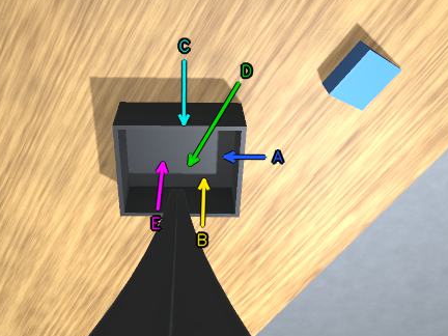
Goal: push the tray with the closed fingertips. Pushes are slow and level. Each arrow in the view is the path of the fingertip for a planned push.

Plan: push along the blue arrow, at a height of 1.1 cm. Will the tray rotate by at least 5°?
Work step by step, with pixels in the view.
The push goes from [264, 157] to [225, 156].
In the view, it goes mostly left.
The center of mass is at [180, 156].
The push's line passes through the center of mass.
Pushing left, through the center of mass, slides it with almost no turn.
Answer: No.
